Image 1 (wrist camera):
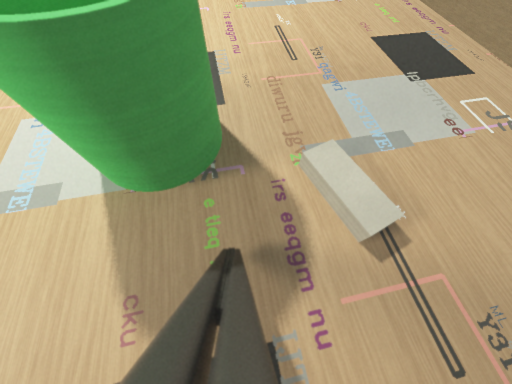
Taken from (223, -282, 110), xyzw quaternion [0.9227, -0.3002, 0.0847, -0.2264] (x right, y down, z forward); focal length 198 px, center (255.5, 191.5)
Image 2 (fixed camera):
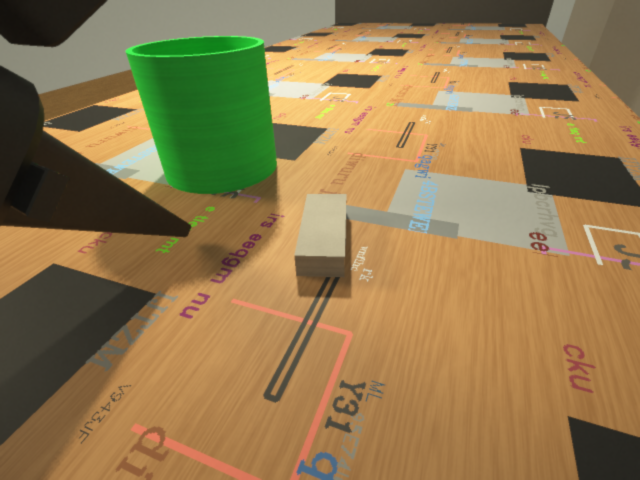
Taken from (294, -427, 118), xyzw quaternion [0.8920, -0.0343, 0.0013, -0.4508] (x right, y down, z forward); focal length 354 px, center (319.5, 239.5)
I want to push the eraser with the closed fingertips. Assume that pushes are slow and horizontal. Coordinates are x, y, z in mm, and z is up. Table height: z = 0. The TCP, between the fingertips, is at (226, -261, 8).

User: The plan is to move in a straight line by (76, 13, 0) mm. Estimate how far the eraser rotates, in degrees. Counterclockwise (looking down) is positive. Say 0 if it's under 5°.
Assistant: -21

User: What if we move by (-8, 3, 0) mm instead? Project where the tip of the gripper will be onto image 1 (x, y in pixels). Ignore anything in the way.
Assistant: (214, 258)

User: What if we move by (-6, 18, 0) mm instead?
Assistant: (203, 231)

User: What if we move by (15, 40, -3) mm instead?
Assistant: (217, 185)
